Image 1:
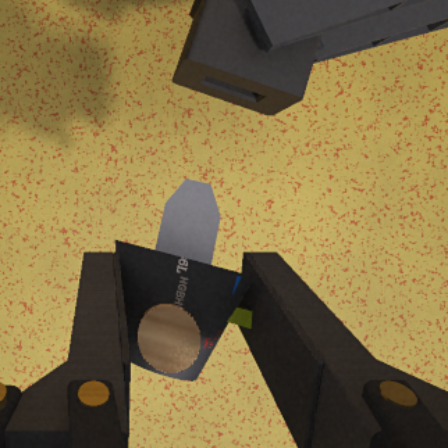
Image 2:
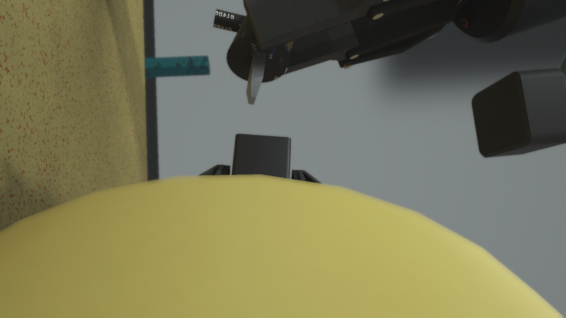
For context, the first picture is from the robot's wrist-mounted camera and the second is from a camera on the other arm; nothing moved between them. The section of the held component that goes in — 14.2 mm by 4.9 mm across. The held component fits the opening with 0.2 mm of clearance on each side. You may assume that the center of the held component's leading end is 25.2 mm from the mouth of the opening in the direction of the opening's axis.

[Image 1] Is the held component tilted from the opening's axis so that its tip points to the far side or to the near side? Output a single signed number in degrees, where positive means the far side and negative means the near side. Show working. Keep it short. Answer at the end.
If it were straight, the held component would be seen about 82° from end-on
It's seen about 80° from end-on
Its rear end leans 82 - 80 = 2° to the near side, so its tip points to the far side
Final answer: +2
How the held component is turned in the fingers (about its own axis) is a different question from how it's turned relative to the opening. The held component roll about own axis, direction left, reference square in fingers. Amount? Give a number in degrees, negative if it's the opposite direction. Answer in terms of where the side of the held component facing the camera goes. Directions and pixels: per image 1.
+8
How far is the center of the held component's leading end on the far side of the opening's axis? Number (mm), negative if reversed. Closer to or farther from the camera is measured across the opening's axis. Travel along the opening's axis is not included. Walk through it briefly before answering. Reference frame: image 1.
Image 1: tip at (198, 182), opening at (231, 89)
Image 2: tip at (252, 100), opening at (262, 154)
Let g be the gap along the axis, d the offset away from image 1's camera, and s the offset to the right in image 1
s ≈ -0.9 mm
In image 1 it looks 25.6 mm out along the axis: 0.94 g + 0.35 d = 25.6
In image 2 it looks -5.7 mm across the axis (right is positive): -0.98 d + 0.2 s = -5.7
Solving: g = 25.1 mm, d = 5.6 mm
Final answer: +5.6
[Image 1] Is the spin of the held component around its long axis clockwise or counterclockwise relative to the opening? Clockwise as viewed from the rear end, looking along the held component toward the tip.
counterclockwise
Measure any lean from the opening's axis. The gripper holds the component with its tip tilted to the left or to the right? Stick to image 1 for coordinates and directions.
The tip is tilted to the left.
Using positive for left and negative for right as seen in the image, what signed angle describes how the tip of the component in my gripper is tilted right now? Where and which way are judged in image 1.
6°
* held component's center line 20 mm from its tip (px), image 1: (182, 256)
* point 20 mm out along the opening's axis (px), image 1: (208, 160)
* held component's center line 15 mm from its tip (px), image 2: (256, 70)
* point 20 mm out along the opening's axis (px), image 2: (265, 112)
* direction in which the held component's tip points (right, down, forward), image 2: [-0.10, 0.92, -0.39]
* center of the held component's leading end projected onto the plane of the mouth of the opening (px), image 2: (247, 153)
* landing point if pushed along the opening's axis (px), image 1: (226, 95)
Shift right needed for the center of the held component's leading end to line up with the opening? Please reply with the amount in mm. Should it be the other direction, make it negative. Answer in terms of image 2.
+5.7
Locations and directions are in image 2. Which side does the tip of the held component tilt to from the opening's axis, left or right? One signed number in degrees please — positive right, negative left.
-3
